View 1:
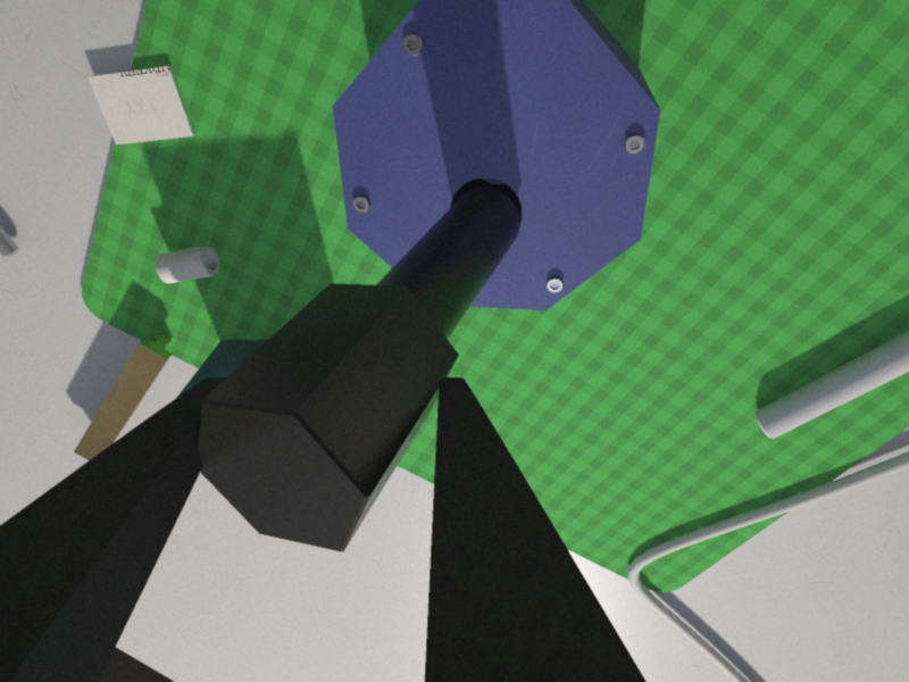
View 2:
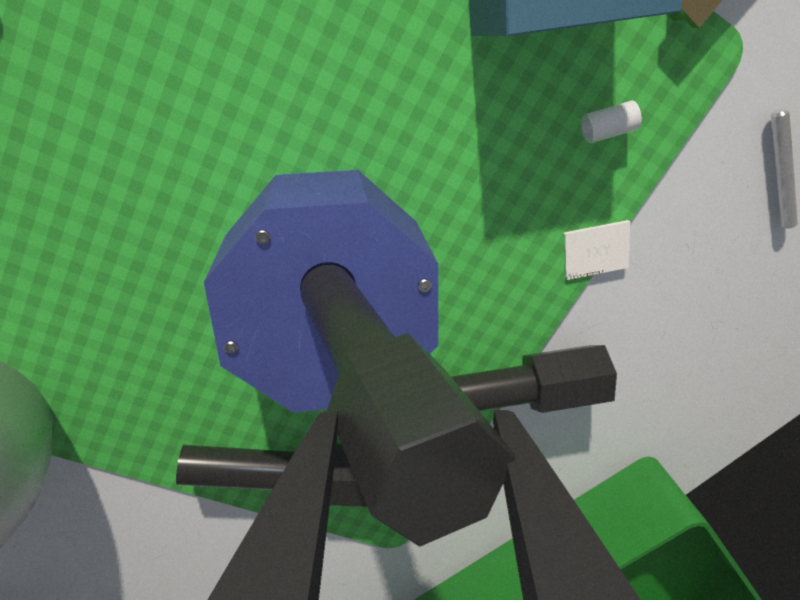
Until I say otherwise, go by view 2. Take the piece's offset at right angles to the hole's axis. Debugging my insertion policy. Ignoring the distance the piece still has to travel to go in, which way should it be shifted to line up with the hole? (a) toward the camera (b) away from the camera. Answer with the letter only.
b
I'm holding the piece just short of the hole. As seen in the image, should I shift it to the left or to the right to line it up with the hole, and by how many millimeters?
To the right, 0.6 mm
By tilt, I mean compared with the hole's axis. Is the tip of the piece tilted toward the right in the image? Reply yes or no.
no
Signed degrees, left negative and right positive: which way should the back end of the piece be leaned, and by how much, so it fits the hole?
-12.7°
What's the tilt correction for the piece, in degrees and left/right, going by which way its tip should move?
12.7° right
